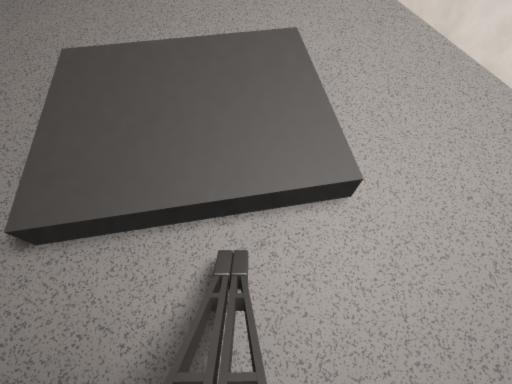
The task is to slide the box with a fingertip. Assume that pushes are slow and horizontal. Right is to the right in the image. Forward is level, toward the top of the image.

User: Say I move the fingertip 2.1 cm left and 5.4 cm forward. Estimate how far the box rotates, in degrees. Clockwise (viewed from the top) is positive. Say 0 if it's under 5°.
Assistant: 0
